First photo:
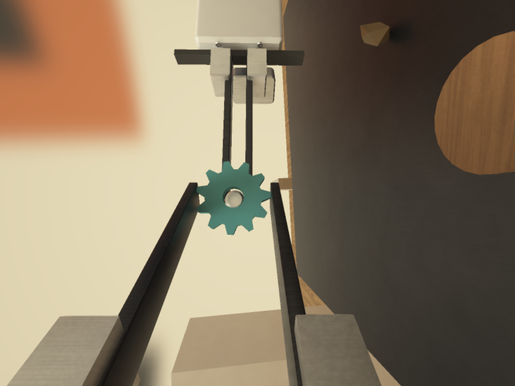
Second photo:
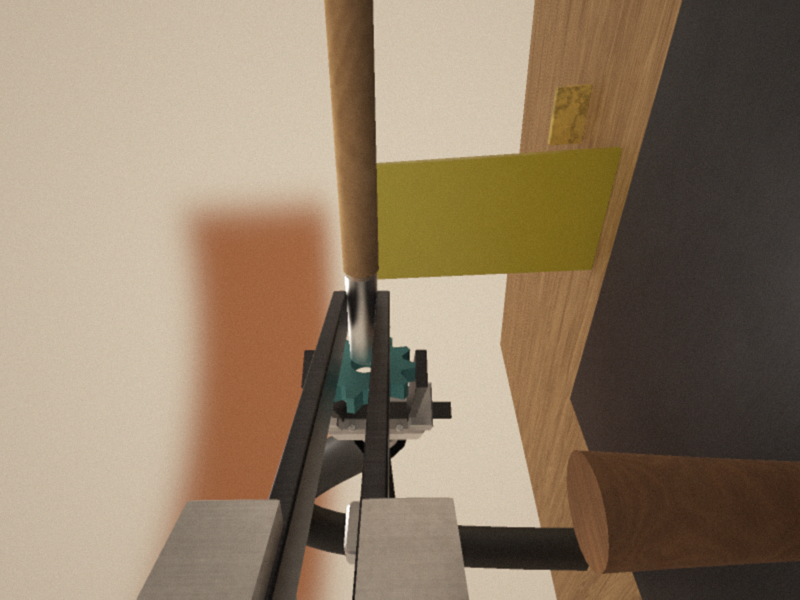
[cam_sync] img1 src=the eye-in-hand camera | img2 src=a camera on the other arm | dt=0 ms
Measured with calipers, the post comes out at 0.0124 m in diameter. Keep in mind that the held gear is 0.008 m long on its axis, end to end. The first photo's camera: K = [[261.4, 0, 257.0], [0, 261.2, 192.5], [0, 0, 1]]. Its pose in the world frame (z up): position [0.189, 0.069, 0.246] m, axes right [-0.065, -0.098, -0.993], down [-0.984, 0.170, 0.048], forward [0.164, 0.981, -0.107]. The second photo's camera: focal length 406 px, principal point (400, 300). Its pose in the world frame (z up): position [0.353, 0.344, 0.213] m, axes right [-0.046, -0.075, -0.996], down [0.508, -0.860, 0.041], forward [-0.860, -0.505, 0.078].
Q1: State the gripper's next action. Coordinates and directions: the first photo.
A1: It's lined up and straight, so guide it straight on.
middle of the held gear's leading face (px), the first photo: (234, 198)
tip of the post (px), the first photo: (234, 199)
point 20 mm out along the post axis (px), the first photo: (232, 194)
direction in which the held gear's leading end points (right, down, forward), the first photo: [-0.02, 0.17, 0.99]
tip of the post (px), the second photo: (365, 358)
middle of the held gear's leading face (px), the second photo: (365, 362)
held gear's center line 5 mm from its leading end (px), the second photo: (365, 371)
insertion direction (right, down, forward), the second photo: [0.01, -0.86, -0.51]
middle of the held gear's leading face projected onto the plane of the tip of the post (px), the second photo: (364, 358)
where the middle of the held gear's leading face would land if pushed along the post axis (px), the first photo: (234, 199)
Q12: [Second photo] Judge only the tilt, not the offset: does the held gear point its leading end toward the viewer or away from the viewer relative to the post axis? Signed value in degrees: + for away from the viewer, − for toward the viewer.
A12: 0
